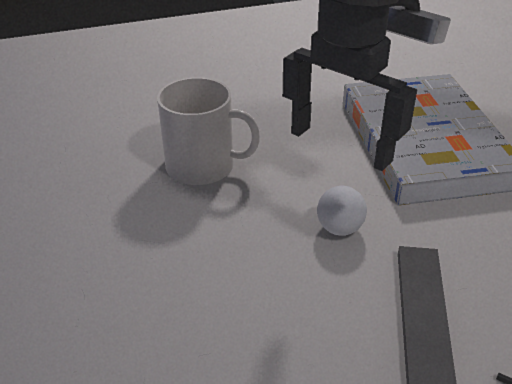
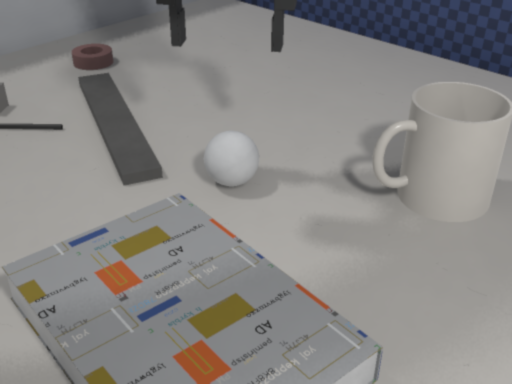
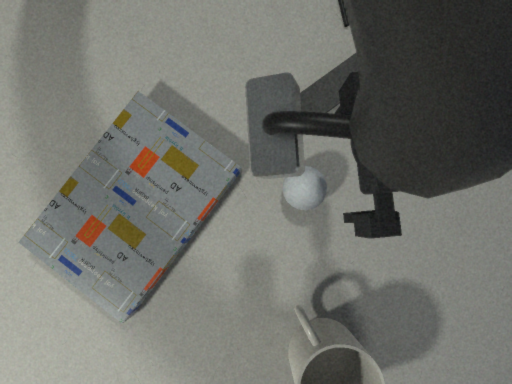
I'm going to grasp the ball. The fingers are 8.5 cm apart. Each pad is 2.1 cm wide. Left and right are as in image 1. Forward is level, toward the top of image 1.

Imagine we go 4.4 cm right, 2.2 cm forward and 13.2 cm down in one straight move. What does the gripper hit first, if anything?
The ball
